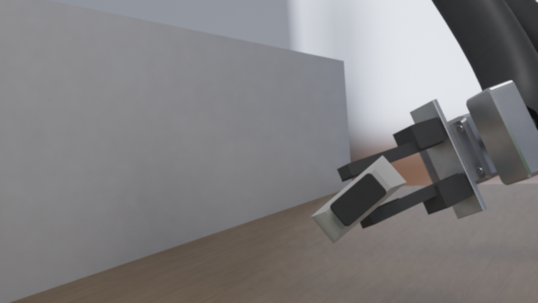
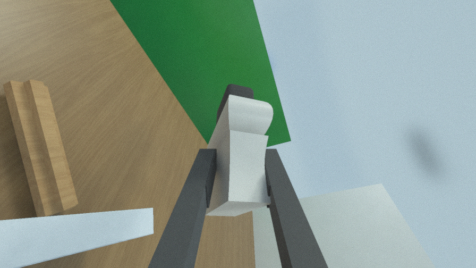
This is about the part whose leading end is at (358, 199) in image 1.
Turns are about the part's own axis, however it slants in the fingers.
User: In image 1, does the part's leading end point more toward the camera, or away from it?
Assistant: Toward
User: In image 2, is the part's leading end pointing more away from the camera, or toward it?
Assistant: Away
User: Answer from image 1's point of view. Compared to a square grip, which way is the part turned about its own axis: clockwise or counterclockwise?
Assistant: Counterclockwise
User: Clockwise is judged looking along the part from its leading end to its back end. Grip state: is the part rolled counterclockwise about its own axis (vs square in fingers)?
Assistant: Yes
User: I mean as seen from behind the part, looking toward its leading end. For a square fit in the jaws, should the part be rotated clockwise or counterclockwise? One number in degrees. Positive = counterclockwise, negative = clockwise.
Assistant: 18
